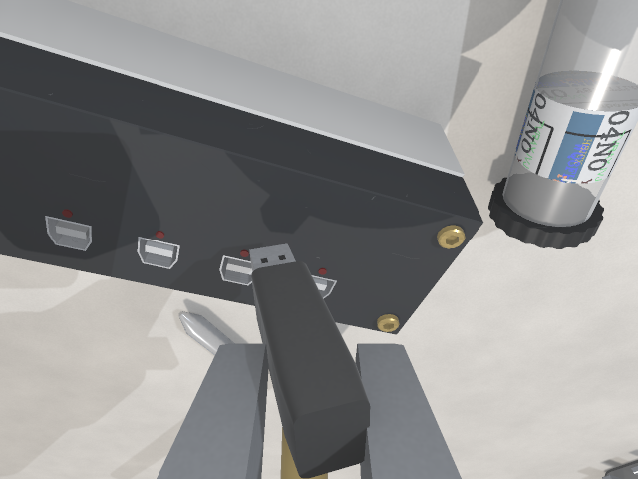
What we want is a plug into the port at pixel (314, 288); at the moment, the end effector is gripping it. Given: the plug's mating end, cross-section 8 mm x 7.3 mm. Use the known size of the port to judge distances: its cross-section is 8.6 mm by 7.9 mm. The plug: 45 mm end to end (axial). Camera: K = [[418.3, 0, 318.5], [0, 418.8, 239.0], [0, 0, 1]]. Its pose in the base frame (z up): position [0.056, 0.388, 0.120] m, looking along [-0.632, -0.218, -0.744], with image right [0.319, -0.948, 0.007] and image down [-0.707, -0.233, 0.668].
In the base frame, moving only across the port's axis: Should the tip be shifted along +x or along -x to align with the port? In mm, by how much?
-x, 14.8 mm

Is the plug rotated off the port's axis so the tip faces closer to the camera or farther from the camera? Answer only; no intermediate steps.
Farther

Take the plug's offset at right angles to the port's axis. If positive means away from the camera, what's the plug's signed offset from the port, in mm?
-18.0 mm

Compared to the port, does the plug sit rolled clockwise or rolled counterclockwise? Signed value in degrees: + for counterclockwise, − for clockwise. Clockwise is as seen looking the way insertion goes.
+19

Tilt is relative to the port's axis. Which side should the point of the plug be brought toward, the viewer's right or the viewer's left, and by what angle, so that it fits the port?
The viewer's right, 14°

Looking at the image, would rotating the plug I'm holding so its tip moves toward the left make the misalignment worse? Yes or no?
Yes

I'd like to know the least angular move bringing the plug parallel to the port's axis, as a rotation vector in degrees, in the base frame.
[-10, -19, 0]

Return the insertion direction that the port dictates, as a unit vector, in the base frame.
[0.00, 0.00, -1.00]

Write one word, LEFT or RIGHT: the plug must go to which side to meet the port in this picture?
RIGHT

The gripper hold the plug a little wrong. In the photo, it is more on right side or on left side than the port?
Left side
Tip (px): x=270, y=261
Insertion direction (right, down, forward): [-0.01, -0.67, 0.74]

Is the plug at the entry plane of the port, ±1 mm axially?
No
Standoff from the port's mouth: 9.0 mm
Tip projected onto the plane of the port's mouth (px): x=273, y=233
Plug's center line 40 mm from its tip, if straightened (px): x=247, y=463
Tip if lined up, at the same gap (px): x=313, y=316
